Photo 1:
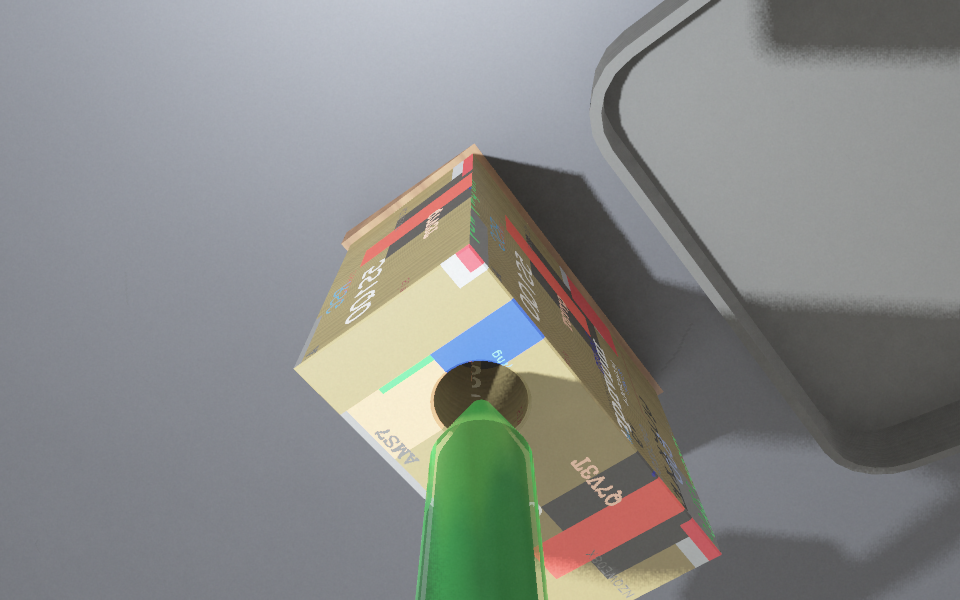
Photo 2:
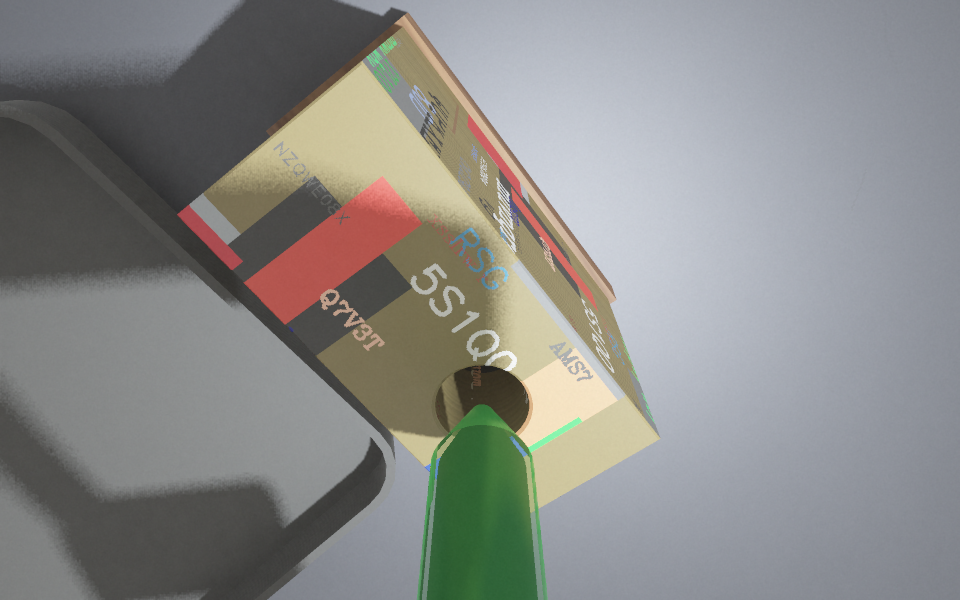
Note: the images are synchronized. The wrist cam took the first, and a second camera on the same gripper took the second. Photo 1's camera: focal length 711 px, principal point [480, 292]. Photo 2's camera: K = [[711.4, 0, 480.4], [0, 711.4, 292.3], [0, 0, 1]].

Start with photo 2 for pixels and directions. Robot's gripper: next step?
It's lined up and straight, so guide it straight in.
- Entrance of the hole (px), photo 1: [481, 403]
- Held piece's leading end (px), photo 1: [481, 409]
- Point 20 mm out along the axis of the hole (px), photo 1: [481, 472]
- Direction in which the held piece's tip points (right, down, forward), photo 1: [0.00, -0.42, 0.91]
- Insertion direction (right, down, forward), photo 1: [0.00, -0.42, 0.91]
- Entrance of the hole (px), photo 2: [482, 407]
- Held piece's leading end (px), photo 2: [482, 414]
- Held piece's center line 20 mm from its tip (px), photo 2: [482, 485]
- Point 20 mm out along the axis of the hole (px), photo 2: [482, 476]
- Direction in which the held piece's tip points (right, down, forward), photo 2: [0.00, -0.42, 0.91]
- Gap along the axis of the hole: 2.0 mm
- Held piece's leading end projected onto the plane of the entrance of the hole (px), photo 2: [482, 407]
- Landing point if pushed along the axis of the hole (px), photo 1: [481, 403]
